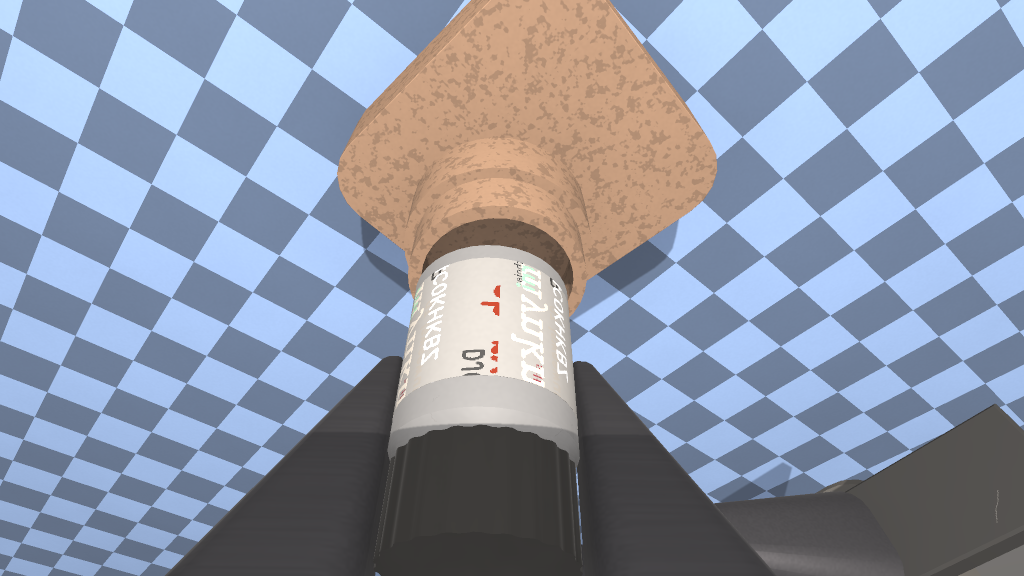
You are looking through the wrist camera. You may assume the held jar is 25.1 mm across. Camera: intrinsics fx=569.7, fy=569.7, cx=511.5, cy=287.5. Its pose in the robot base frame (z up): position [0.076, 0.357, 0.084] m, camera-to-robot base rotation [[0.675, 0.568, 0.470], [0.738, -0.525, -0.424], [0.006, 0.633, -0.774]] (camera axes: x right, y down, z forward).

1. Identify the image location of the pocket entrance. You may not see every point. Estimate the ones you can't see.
(497, 282)

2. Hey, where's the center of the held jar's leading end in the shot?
(492, 293)

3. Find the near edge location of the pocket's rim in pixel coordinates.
(499, 218)

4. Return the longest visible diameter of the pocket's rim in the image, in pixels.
151 px

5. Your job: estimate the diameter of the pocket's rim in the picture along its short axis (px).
118 px

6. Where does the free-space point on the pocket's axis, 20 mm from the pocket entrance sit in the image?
(495, 362)

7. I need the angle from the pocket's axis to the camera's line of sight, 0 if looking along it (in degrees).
39°

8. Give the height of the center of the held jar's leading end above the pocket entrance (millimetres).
7.9 mm

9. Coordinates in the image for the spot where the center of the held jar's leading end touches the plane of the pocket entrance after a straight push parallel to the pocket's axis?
(492, 264)

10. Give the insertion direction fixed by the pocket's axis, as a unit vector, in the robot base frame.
[0.00, 0.00, -1.00]

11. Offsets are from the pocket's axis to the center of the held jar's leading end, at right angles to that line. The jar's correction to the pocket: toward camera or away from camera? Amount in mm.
Away from camera, 4.1 mm.

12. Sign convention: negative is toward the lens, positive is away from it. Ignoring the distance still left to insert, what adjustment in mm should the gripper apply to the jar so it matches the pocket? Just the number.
4.1

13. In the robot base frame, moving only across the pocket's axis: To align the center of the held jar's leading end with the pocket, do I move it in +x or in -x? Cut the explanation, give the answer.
+x

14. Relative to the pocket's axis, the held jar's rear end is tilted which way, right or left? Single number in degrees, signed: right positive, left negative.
-1

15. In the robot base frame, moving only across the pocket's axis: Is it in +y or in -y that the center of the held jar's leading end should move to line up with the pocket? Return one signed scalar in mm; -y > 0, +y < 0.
2.2

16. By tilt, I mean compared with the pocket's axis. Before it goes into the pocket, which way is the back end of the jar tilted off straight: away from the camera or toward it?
The back end is tilted 7° away from the camera.

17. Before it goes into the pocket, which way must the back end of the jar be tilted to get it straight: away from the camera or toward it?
The back end must be tilted 7° toward the camera.

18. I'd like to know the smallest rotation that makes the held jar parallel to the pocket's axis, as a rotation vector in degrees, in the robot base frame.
[-5, -4, 0]

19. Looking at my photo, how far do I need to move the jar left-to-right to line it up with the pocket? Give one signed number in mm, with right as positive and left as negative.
+0.9 mm
